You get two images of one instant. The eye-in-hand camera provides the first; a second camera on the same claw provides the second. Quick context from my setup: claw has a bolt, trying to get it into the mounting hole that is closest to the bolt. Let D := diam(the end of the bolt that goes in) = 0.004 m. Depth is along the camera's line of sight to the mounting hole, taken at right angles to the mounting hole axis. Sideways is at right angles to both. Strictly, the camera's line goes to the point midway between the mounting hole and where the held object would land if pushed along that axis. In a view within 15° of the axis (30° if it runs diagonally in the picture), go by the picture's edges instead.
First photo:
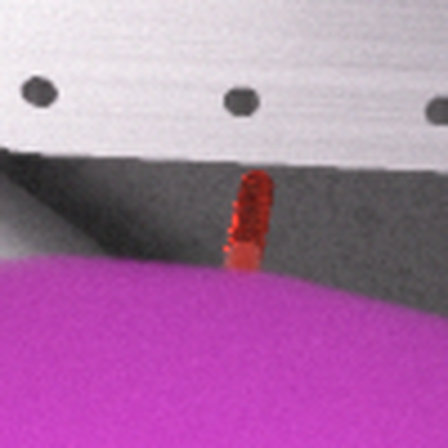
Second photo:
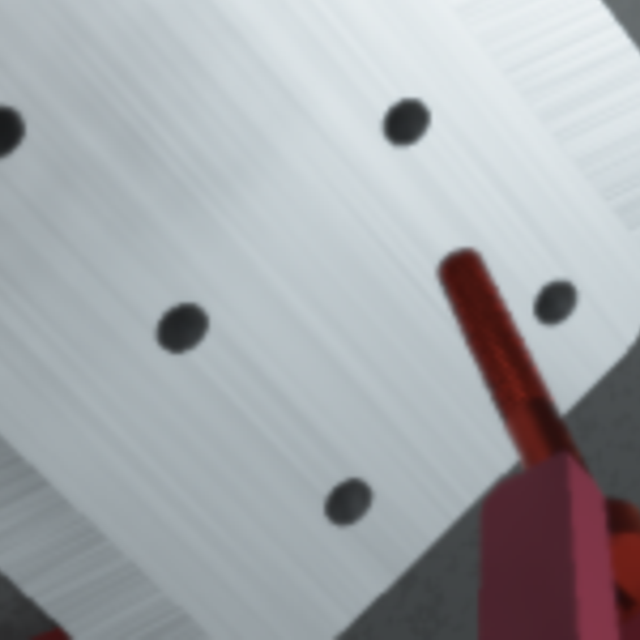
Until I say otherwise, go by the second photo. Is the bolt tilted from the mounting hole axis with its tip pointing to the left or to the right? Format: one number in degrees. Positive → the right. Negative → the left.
10
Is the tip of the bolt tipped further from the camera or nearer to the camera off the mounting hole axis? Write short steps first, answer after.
If it were straight, the bolt would be seen about 37° from end-on
It's seen about 42° from end-on
Its tail end leans 42 - 37 = 5° further from the camera, so its tip points nearer to the camera
Final answer: Nearer
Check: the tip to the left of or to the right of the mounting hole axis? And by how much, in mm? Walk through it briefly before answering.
Tip at (459, 267), mounting hole at (406, 122)
Gap along the axis ≈ 23.1 mm
Pushed straight in, it lands at (353, 142)
Its miss has a component of 52.5 px to the left
Scale that way ≈ 11.62 px/mm
Offset = 52.5 / 11.62 = 4.5 mm
Final answer: 4.5 mm left
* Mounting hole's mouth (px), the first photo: (241, 101)
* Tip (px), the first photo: (257, 184)
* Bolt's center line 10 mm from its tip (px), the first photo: (250, 226)
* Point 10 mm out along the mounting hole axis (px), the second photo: (451, 171)
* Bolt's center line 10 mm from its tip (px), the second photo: (501, 355)
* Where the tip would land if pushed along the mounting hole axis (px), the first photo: (260, 72)
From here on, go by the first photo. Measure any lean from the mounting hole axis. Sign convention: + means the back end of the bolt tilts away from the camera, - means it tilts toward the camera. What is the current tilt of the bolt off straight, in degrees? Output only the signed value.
-10
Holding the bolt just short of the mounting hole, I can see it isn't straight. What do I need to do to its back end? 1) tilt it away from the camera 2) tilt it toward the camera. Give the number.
1
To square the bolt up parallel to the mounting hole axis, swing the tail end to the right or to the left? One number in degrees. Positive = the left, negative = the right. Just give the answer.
-4
